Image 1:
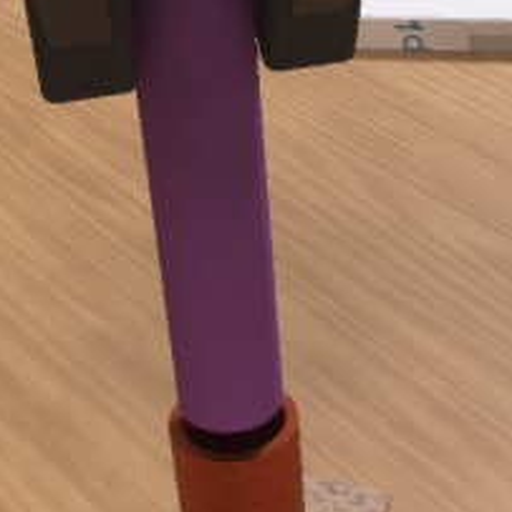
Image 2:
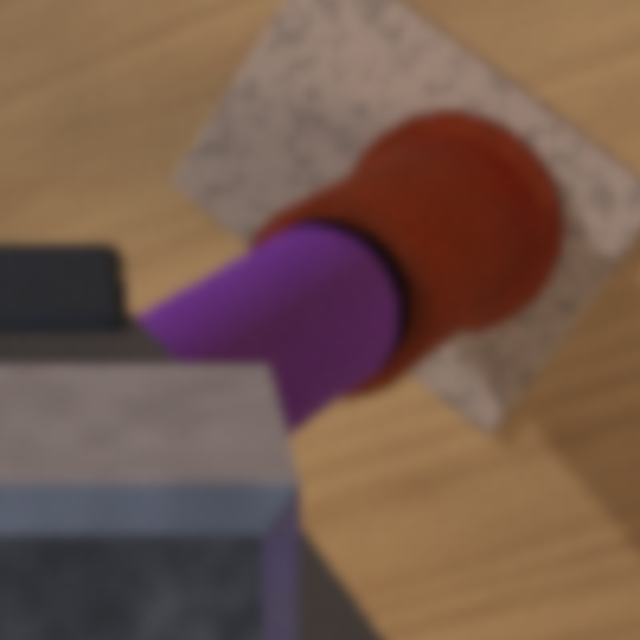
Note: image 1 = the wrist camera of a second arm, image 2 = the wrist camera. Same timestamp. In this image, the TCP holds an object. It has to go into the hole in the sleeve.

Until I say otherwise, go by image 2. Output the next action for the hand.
It's lined up and straight, so guide it straight in.
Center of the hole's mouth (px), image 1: (233, 419)
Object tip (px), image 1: (231, 398)
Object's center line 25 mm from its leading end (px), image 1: (214, 240)
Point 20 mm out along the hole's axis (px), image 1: (220, 298)
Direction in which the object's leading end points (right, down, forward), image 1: [0.05, 0.78, 0.63]
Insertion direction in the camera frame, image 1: [0.05, 0.78, 0.63]
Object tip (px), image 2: (318, 309)
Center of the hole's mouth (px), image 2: (333, 299)
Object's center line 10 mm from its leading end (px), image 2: (272, 339)
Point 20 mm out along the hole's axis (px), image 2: (241, 359)
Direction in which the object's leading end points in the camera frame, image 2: [0.46, -0.18, 0.87]
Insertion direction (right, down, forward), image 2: [0.46, -0.18, 0.87]
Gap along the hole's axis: 4 mm
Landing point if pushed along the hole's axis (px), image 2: (333, 299)
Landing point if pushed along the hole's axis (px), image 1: (233, 419)
